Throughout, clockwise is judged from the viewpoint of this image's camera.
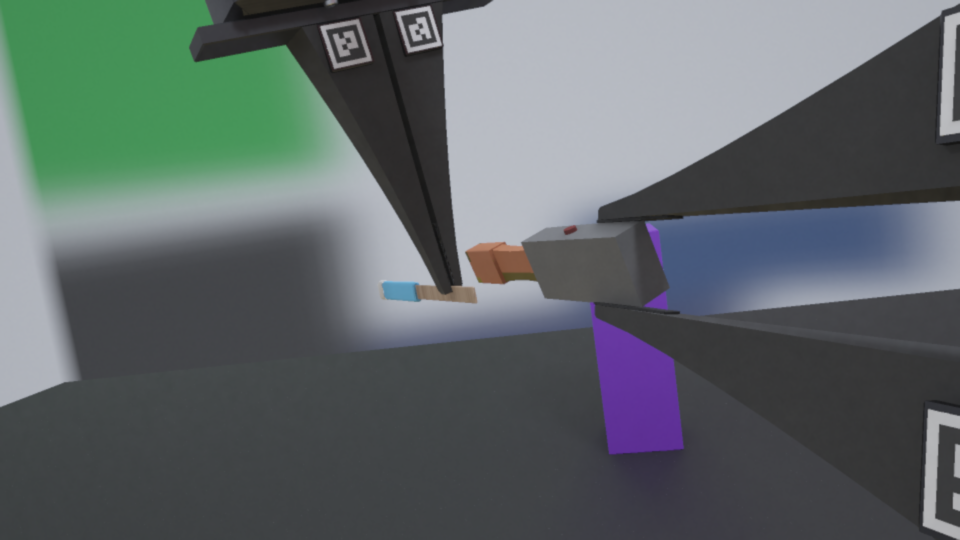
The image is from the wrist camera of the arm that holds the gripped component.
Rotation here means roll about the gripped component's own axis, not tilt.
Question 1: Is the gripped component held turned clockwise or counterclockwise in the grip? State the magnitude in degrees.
28° counterclockwise

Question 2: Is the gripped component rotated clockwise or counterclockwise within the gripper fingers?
counterclockwise
